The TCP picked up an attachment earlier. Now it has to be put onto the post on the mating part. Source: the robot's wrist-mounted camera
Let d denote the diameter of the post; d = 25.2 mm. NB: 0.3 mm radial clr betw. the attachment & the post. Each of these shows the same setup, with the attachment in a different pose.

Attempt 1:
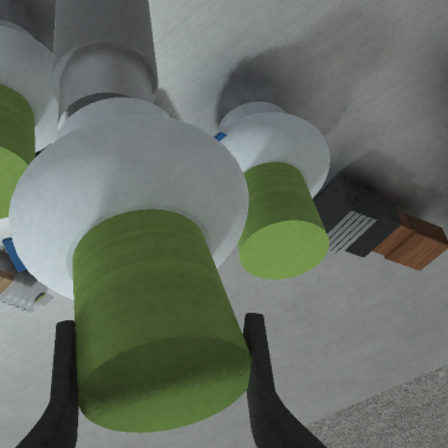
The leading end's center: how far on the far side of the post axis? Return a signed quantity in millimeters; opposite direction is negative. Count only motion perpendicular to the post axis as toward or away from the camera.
0

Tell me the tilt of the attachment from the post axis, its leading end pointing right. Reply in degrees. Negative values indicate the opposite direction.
-6

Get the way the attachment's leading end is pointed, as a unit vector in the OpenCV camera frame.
[-0.20, -0.73, 0.66]

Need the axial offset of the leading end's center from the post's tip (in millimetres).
7

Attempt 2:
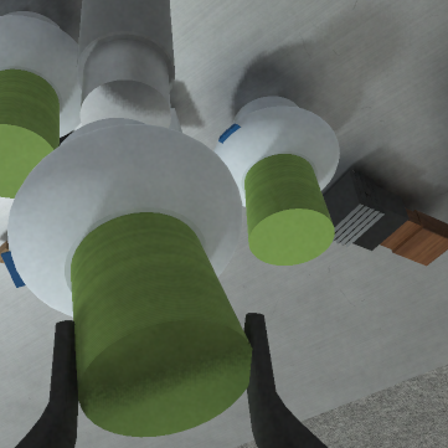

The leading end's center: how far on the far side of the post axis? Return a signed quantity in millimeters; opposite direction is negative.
0

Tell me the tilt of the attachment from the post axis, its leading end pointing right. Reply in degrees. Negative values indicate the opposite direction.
-9

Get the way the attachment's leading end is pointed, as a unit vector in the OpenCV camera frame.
[-0.22, -0.63, 0.74]

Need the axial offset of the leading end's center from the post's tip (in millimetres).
22

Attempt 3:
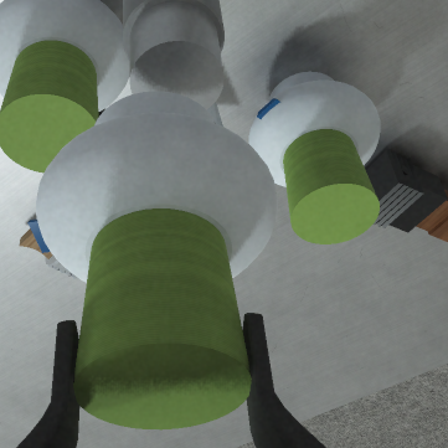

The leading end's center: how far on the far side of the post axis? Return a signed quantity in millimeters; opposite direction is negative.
3

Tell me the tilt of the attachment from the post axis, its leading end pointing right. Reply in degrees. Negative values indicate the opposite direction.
0

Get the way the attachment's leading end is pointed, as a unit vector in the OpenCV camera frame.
[-0.04, -0.76, 0.65]

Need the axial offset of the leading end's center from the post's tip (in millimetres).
21

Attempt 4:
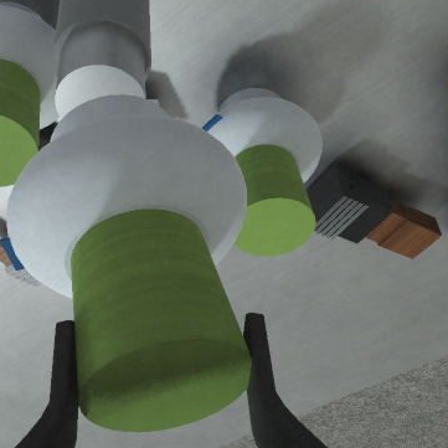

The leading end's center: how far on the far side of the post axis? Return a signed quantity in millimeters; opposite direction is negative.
-6

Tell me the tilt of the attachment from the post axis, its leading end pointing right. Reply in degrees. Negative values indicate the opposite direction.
-9

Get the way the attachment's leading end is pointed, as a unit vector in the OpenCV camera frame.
[-0.21, -0.74, 0.64]

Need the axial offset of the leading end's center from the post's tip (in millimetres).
25

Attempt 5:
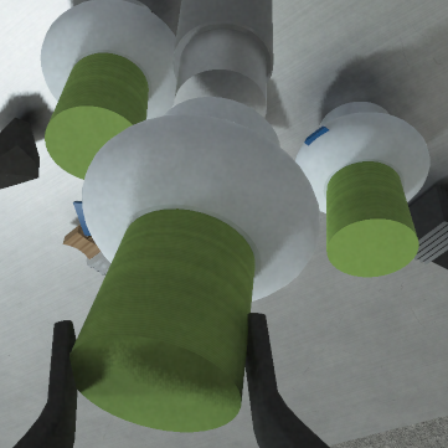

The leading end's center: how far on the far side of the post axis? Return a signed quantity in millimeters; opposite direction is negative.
-3

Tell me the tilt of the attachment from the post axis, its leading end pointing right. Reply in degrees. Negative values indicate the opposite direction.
8

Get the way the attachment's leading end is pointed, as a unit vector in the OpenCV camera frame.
[0.21, -0.73, 0.65]

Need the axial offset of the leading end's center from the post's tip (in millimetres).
20
